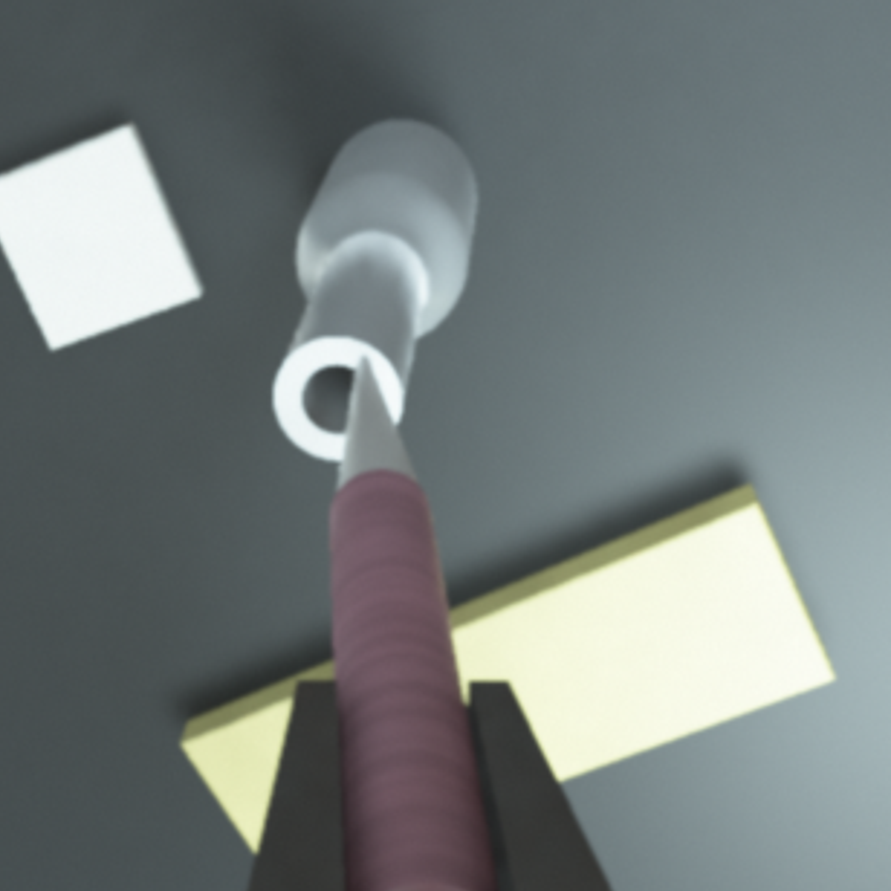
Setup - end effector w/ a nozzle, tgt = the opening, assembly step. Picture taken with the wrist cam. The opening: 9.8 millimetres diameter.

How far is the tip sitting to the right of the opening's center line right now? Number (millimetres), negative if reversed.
1.8
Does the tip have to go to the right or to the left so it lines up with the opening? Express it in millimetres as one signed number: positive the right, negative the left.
-1.8
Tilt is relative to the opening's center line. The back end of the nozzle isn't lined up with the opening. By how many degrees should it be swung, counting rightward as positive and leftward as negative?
-6°
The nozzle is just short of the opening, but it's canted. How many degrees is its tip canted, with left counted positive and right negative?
+6°
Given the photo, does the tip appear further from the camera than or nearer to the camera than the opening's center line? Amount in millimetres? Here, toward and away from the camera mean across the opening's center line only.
7.0 mm nearer
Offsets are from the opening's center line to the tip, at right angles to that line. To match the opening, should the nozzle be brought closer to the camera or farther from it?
Farther
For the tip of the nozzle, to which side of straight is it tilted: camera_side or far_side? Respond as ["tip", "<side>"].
["tip", "far_side"]
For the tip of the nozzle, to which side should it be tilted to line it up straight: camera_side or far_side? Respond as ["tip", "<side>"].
["tip", "camera_side"]
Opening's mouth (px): (337, 399)
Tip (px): (364, 361)
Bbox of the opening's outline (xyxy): [300, 363, 374, 435]
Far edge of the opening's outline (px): (327, 433)
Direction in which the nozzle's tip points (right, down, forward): [0.00, -0.49, 0.87]
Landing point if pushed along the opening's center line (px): (366, 354)
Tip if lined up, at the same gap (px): (335, 407)
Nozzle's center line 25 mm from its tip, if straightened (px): (342, 435)
